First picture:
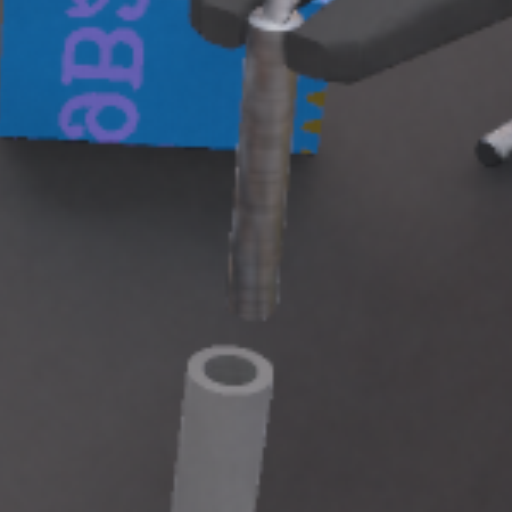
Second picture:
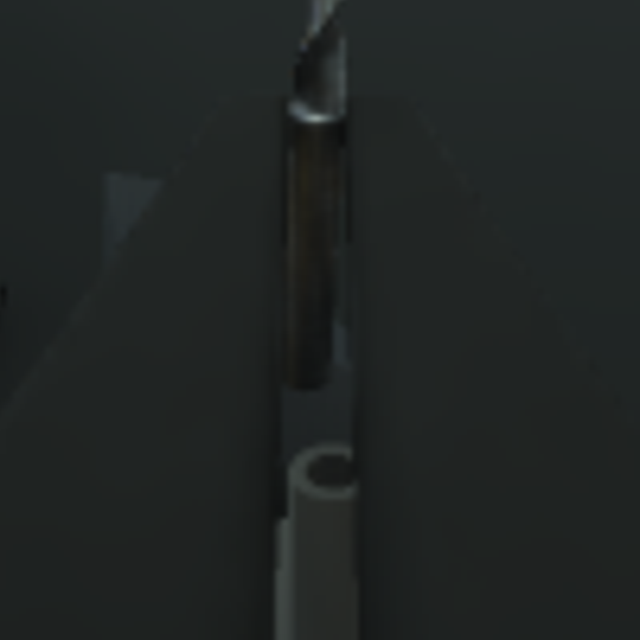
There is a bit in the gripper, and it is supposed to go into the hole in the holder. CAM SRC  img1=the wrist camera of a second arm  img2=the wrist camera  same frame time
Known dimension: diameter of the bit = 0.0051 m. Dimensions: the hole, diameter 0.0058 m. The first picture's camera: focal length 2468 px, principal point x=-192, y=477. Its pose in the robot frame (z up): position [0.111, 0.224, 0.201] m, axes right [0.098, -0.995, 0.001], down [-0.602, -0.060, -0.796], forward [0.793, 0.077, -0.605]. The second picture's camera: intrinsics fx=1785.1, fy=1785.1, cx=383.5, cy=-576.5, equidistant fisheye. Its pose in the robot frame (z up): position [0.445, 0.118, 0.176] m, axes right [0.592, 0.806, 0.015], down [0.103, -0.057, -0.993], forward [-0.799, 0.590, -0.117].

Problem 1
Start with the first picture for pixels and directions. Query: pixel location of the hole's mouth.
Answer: x=230, y=370
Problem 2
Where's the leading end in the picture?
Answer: x=250, y=310
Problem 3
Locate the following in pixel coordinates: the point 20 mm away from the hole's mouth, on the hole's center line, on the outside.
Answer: x=251, y=205
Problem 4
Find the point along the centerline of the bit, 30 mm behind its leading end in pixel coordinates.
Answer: x=274, y=37
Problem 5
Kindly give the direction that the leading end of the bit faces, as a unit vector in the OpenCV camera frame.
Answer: [0.03, 0.81, 0.58]
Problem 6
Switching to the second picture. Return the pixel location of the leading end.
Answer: x=304, y=379
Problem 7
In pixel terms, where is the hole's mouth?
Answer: x=333, y=471
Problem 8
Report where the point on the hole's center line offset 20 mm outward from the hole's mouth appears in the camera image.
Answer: x=334, y=317
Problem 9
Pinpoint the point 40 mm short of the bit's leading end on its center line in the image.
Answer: x=322, y=32
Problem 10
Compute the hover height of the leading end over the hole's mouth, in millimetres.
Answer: 10.1 mm
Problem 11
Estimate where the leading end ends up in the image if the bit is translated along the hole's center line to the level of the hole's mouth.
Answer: x=304, y=454
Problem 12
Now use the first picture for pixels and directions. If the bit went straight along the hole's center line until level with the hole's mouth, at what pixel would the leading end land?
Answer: x=240, y=392
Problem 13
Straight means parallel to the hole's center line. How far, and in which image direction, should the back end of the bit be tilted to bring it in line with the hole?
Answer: 2° to the right
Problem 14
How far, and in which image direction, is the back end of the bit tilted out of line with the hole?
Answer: 2° to the left
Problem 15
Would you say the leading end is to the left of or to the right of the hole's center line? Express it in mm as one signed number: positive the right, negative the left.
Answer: 1.3
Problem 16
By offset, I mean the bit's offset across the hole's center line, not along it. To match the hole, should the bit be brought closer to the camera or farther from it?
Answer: Farther
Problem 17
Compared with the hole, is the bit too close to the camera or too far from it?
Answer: Too close
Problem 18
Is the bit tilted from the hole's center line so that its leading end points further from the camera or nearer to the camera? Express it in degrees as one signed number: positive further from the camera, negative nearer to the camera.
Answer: -1
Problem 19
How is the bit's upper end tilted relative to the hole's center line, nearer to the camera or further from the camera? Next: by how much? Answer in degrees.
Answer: Further, 1°
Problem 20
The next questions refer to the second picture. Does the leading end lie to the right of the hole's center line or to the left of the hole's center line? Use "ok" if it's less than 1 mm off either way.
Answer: Left
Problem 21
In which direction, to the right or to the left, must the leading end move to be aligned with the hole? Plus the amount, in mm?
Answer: Right, 2.9 mm
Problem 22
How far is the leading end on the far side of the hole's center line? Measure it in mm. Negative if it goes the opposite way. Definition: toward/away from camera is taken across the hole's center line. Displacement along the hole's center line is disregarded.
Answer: 2.8
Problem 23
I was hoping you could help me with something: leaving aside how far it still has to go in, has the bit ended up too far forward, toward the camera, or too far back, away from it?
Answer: back
